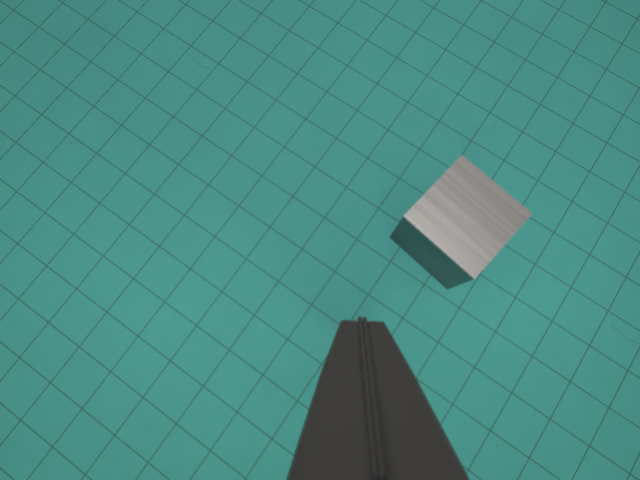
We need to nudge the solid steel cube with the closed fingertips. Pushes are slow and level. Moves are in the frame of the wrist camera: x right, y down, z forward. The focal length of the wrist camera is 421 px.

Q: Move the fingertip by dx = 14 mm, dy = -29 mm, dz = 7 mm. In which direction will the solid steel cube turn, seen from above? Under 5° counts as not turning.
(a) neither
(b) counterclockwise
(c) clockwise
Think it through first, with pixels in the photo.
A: The push goes from (360, 340) to (409, 230).
In the photo, it goes mostly up.
The center of mass is at (454, 226).
The push's line passes left of the center of mass.
Pushing up, left of the center of mass, turns it clockwise.
Answer: c
